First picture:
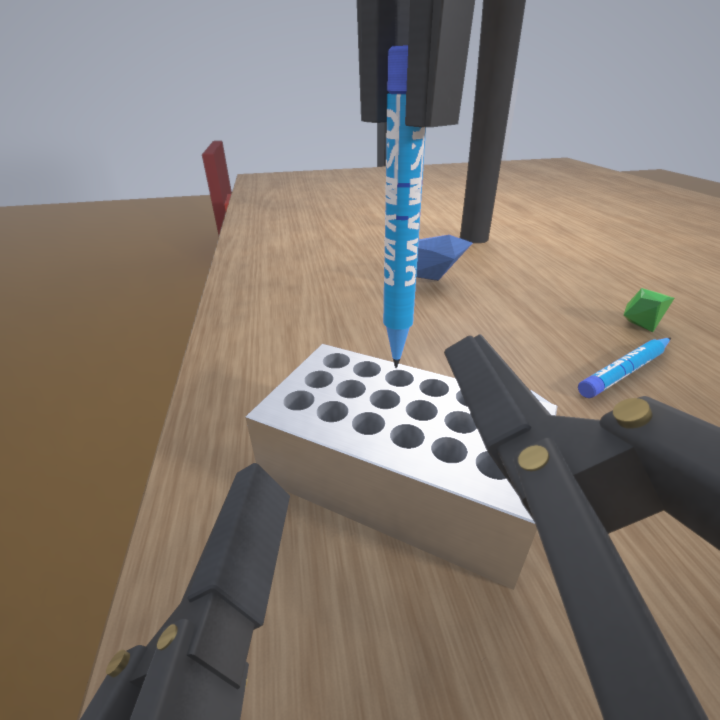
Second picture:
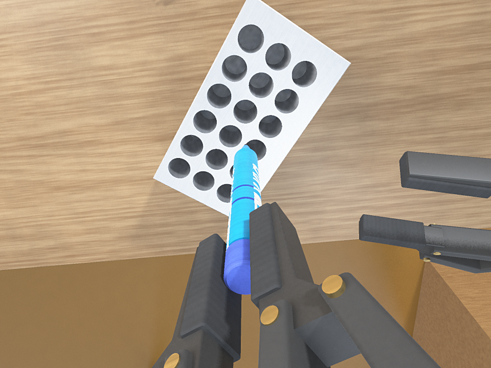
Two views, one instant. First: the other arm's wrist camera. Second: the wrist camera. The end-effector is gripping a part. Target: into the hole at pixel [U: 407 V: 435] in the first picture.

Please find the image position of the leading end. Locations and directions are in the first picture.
[396, 367]
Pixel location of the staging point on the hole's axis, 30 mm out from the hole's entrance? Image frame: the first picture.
[410, 390]
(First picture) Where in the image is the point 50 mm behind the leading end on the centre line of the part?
[400, 275]
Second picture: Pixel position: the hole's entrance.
[270, 126]
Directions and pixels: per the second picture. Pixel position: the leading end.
[245, 144]
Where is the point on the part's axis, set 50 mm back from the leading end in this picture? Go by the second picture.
[245, 175]
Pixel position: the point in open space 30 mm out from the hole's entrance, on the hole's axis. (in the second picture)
[273, 139]
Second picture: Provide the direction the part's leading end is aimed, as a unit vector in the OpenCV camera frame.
[0.00, -0.44, 0.90]
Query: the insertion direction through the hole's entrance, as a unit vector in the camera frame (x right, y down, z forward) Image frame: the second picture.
[0.00, -0.44, 0.90]
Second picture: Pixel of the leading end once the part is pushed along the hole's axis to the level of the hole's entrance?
[245, 131]
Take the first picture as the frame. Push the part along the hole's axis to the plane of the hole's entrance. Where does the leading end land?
[394, 412]
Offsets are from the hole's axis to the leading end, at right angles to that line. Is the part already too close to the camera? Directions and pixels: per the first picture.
No
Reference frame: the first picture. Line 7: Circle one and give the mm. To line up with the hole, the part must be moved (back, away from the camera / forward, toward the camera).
Forward, toward the camera, 17.5 mm
